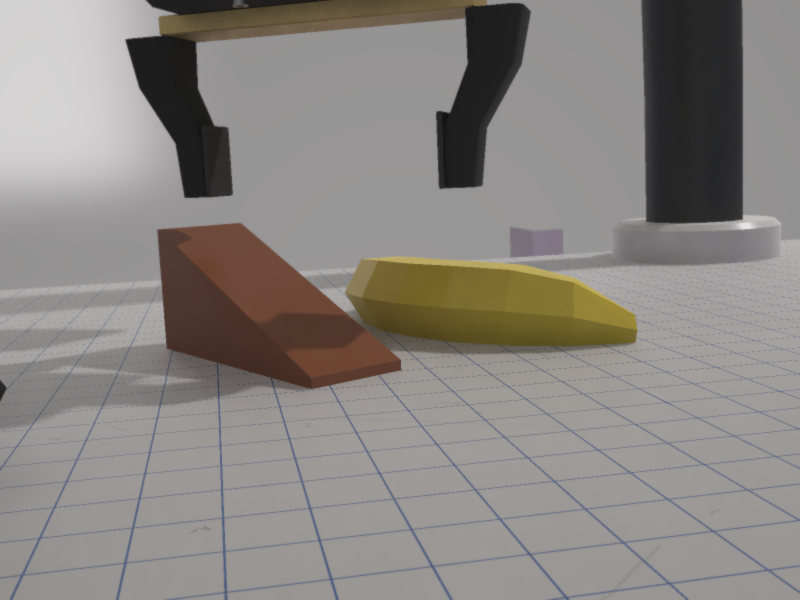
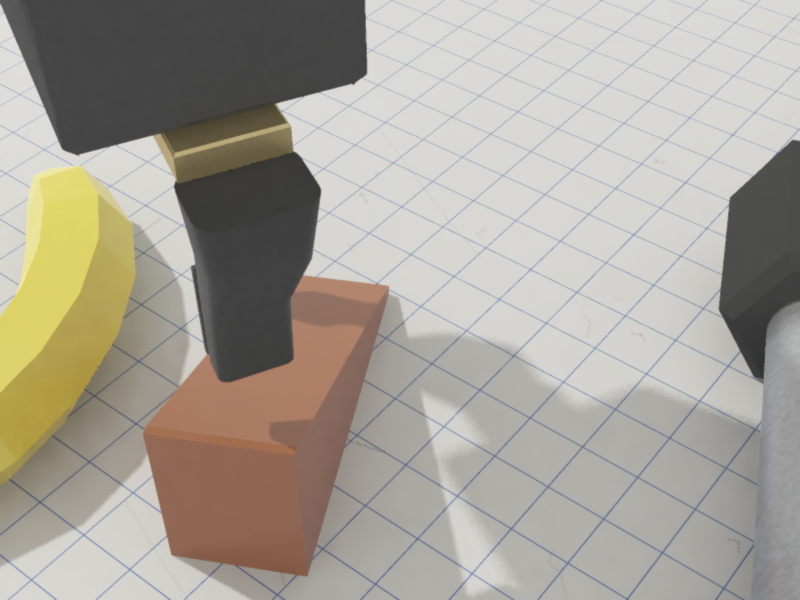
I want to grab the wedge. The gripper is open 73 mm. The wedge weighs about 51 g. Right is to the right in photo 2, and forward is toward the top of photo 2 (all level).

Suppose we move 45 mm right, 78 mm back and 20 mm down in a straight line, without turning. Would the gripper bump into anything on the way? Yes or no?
Yes
